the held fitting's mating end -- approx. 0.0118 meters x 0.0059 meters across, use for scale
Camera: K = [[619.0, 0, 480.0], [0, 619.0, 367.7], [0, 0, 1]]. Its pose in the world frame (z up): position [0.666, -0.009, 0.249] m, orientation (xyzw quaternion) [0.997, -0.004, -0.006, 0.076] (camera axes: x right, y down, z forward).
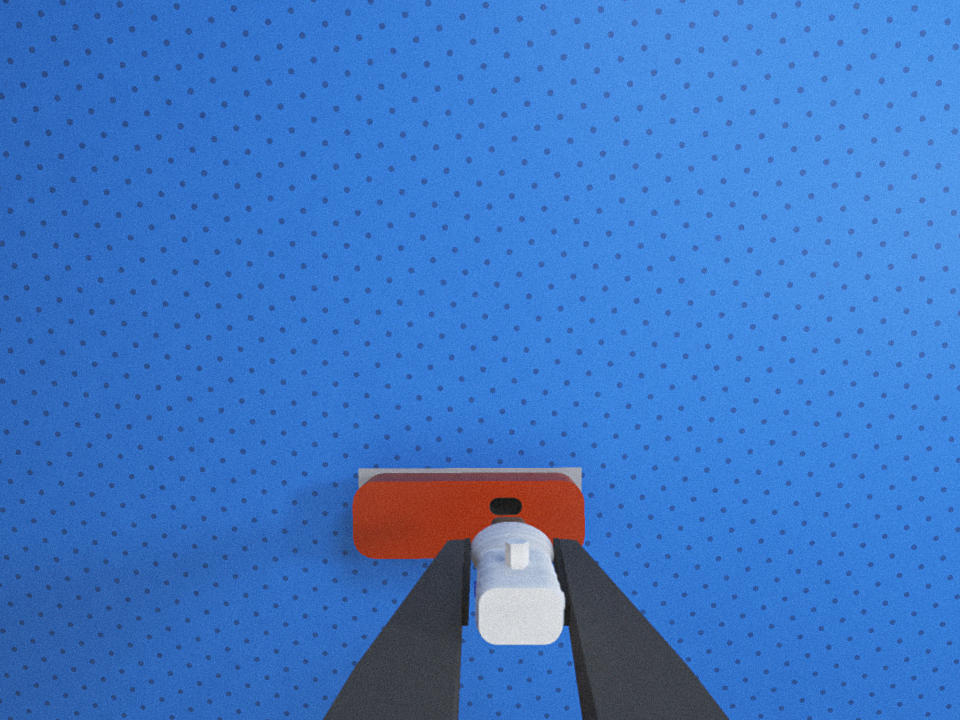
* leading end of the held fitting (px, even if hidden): (508, 525)
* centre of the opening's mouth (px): (505, 506)
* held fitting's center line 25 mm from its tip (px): (511, 545)
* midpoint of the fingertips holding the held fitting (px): (511, 547)
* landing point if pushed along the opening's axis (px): (505, 506)
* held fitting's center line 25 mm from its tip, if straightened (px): (511, 545)
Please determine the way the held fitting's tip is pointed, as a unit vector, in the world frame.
[0.00, -0.16, -0.99]
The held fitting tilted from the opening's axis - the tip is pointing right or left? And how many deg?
0 degrees
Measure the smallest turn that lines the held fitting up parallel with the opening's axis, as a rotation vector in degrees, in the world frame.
[0, 0, 0]
